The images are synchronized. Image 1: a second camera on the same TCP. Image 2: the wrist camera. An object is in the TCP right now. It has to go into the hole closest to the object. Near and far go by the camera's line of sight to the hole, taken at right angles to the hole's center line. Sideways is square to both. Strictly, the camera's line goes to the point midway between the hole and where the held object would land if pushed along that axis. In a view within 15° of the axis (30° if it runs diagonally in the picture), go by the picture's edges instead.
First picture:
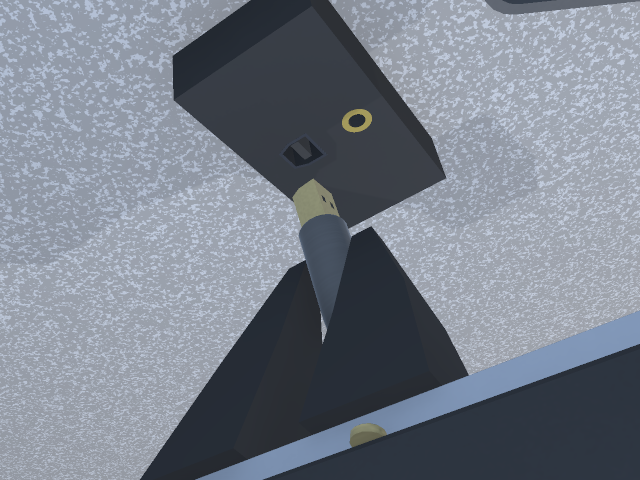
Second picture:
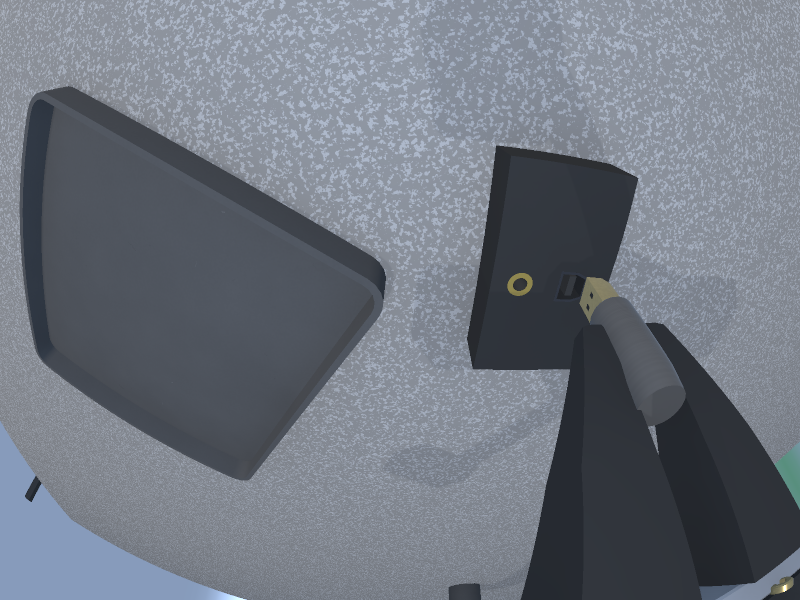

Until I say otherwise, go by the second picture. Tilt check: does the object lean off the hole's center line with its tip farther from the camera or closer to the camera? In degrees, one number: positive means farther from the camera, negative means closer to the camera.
5

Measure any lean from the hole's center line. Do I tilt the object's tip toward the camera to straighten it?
Yes.

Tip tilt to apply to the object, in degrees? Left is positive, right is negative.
+3°

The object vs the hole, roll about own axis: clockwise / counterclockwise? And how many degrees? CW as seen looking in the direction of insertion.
counterclockwise, 2°

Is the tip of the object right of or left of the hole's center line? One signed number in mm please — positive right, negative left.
4.8

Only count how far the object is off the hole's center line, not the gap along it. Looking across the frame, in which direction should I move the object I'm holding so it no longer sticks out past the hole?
To the left.

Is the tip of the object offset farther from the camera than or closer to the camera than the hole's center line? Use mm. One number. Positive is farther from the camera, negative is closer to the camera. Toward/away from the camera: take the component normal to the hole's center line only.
-1.6

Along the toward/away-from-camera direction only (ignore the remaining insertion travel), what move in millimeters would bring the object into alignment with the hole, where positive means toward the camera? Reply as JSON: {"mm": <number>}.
{"mm": -1.6}
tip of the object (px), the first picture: [310, 193]
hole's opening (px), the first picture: [301, 153]
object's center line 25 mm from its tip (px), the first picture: [336, 273]
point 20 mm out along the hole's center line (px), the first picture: [313, 214]
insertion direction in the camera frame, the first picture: [-0.15, -0.79, 0.60]
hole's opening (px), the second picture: [571, 287]
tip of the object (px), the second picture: [595, 291]
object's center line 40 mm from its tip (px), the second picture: [658, 402]
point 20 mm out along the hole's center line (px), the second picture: [599, 330]
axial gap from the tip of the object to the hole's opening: 9.2 mm
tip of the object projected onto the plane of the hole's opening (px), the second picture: [581, 273]
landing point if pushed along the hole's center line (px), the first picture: [305, 166]
